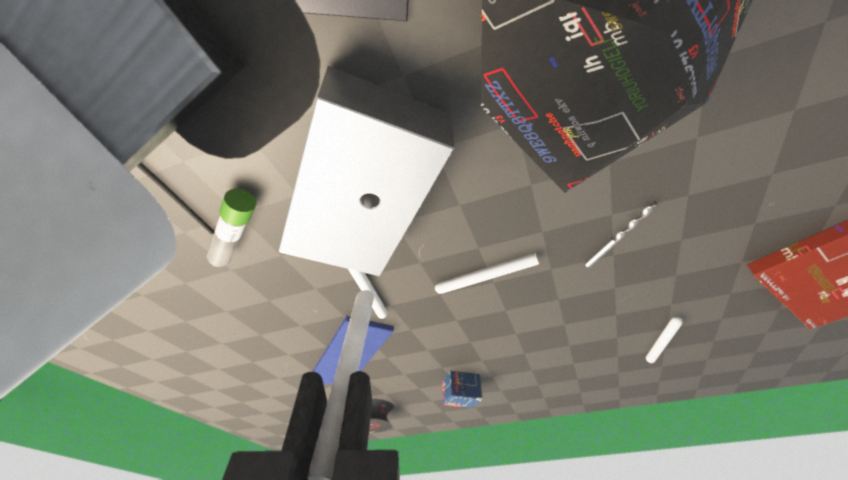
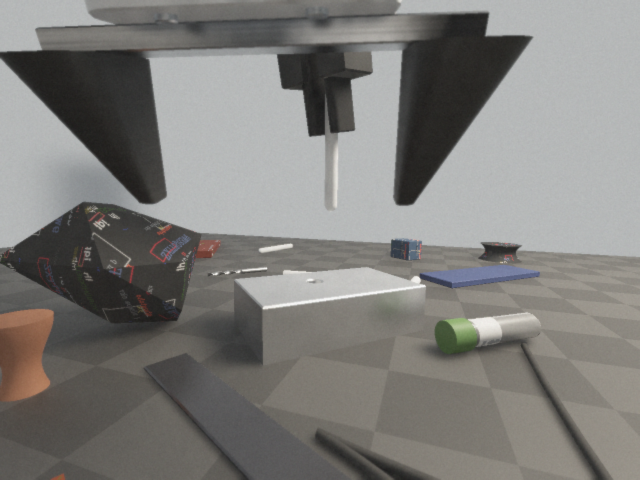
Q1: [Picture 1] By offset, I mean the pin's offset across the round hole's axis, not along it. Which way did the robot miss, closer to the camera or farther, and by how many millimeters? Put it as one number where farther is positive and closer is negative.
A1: +15 mm
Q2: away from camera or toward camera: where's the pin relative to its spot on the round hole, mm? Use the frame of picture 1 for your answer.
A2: away from camera, 15 mm
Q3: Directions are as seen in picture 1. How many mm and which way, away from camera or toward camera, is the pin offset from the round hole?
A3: 15 mm away from the camera.
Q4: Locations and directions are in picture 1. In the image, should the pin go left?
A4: Yes
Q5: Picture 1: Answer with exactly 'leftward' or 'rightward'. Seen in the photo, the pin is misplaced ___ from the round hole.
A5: rightward
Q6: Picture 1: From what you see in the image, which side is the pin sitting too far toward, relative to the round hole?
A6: The right
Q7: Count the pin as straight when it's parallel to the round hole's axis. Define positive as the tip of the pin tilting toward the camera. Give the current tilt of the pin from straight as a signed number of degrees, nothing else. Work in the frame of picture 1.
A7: -7
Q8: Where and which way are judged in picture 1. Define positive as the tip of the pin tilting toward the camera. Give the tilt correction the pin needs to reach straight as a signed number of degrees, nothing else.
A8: 7
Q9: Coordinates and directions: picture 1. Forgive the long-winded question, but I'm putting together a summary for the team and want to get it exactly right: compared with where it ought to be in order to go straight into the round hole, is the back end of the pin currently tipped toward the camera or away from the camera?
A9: Toward
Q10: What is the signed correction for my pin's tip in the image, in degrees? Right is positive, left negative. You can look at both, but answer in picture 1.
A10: -6°
